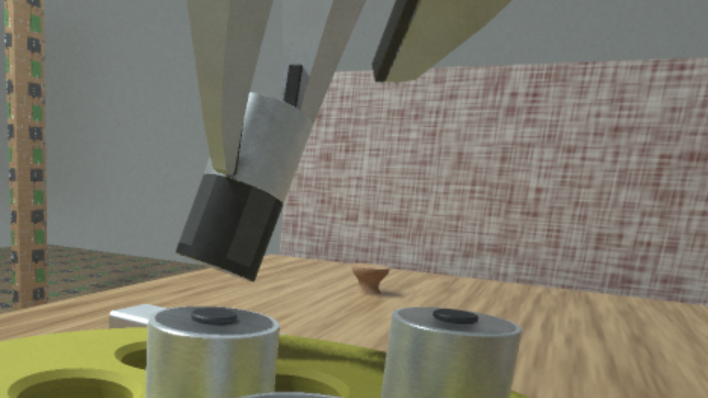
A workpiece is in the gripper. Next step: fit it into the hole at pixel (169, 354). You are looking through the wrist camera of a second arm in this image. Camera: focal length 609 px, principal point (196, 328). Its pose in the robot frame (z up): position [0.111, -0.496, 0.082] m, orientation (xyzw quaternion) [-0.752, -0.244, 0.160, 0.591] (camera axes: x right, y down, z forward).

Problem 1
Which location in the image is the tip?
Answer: (214, 267)
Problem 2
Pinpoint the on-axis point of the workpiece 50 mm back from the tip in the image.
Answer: (272, 111)
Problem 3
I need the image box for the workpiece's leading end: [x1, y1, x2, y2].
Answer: [174, 252, 254, 282]
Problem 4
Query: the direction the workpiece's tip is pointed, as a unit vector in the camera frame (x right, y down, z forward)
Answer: [-0.35, 0.93, 0.07]
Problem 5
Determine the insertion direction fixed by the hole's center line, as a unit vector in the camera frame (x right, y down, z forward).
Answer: [-0.05, 0.97, 0.25]
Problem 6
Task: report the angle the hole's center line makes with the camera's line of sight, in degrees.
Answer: 73 degrees
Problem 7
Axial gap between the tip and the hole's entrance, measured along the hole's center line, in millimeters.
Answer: 23.3 mm
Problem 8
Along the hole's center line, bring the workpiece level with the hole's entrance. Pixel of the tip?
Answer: (210, 341)
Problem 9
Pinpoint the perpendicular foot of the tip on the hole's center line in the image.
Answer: (172, 275)
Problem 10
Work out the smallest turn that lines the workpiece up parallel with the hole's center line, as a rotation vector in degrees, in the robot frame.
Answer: [18, -9, 0]
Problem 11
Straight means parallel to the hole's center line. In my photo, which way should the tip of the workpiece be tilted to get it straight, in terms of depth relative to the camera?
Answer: Away from the camera
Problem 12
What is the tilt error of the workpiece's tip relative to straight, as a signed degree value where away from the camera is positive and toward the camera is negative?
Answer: -10°
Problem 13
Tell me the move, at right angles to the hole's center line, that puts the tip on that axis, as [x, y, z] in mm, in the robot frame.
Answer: [-0.9, -20.8, 0.0]
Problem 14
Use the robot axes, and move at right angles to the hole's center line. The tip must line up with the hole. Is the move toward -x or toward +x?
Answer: -x
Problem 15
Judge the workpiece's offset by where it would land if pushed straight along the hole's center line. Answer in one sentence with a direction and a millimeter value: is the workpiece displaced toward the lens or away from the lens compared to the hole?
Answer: It is displaced 16.8 mm away from the lens.
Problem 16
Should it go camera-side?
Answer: Yes.
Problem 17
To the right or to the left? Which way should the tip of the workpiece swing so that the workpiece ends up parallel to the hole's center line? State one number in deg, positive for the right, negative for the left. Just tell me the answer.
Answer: 18
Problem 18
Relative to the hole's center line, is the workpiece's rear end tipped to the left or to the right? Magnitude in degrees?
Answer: Right, 18 degrees
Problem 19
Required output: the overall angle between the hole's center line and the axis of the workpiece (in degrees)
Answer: 20 degrees
